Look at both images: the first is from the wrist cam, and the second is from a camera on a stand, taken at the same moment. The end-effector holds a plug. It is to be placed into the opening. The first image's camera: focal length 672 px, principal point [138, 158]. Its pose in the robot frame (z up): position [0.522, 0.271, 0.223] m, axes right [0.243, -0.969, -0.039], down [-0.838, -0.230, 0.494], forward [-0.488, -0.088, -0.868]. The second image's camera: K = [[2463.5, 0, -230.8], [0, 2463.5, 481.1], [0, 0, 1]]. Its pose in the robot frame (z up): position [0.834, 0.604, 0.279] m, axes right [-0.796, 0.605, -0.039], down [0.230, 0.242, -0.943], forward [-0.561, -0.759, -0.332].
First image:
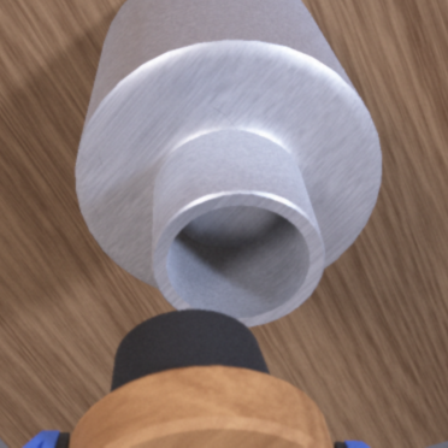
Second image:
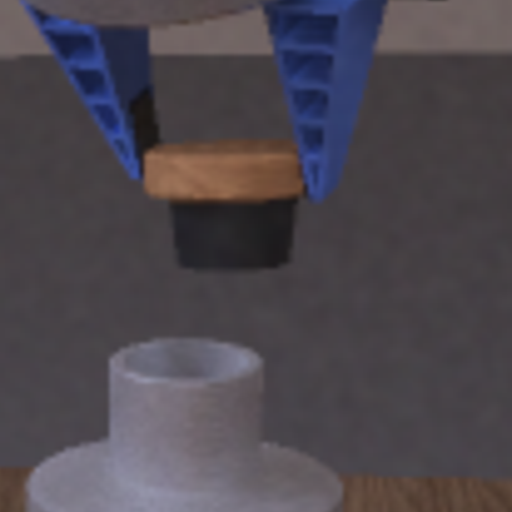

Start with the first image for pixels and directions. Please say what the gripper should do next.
Swing the plug's tail end 4° left and 5° closer to the camera, pivoting on its leading end. Move the plug 10.5 mm right and 0.5 mm closer to the camera. Then slide it straight in.
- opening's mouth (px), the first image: [237, 264]
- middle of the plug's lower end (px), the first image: [187, 360]
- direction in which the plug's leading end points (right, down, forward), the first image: [-0.04, -0.56, 0.83]
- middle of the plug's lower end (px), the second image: [233, 262]
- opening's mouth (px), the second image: [185, 360]
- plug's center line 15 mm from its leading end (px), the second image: [233, 194]
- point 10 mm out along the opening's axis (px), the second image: [186, 317]
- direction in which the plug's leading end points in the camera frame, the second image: [0.05, 0.97, 0.23]
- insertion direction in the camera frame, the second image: [0.04, 0.94, 0.33]
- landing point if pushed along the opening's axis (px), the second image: [231, 365]
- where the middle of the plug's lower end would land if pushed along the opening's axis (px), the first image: [184, 270]

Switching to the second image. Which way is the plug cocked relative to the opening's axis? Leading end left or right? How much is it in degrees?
2° right
